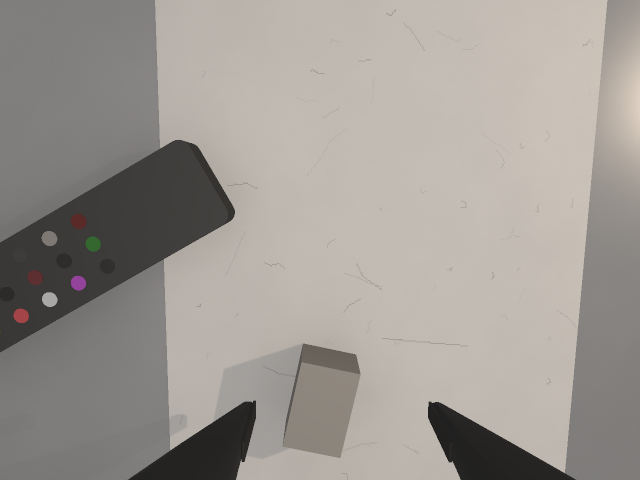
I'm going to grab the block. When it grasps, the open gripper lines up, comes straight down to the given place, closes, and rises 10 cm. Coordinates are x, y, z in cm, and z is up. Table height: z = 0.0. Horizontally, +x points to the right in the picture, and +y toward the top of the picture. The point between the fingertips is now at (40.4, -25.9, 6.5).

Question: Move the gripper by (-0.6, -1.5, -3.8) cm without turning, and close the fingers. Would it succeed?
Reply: No.

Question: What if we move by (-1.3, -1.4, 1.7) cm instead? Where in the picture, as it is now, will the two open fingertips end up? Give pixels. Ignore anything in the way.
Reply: (212, 472) and (402, 473)

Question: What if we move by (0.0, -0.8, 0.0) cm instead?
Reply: (256, 429) and (427, 429)
